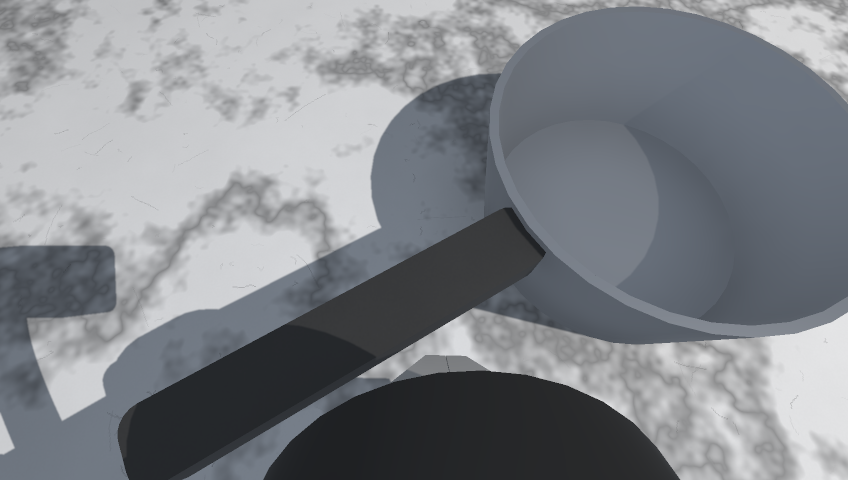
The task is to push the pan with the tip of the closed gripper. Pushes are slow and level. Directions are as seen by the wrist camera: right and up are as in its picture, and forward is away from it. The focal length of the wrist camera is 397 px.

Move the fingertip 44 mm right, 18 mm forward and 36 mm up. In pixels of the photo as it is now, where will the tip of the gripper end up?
(570, 242)

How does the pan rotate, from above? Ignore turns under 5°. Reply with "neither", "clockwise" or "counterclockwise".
neither

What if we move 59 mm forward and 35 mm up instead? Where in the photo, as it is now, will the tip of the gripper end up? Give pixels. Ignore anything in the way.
(438, 244)

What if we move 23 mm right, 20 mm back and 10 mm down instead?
(540, 426)

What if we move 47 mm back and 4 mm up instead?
(458, 417)

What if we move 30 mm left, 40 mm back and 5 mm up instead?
(307, 398)

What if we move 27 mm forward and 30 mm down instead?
(441, 418)
